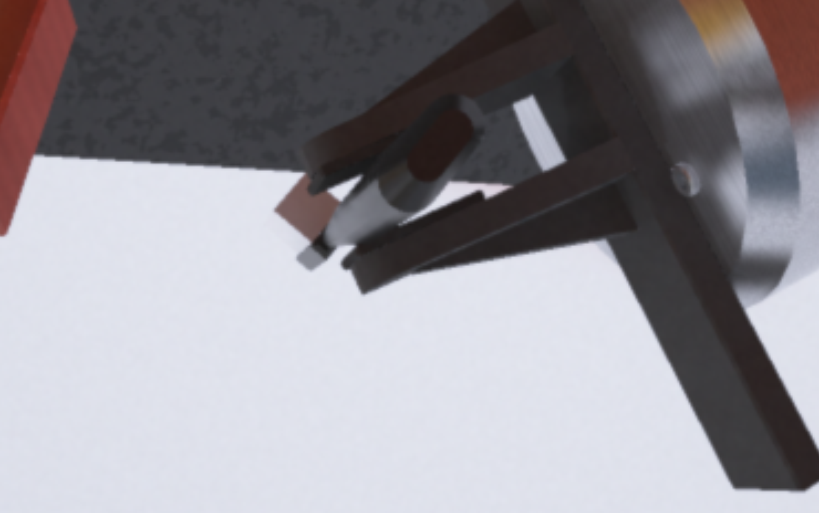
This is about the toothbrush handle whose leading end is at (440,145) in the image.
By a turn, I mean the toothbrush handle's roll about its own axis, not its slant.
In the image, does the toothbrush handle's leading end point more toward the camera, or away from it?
toward

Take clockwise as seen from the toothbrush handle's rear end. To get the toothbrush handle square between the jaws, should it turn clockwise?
no

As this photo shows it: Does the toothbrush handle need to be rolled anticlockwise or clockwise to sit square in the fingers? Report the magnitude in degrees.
clockwise, 26°
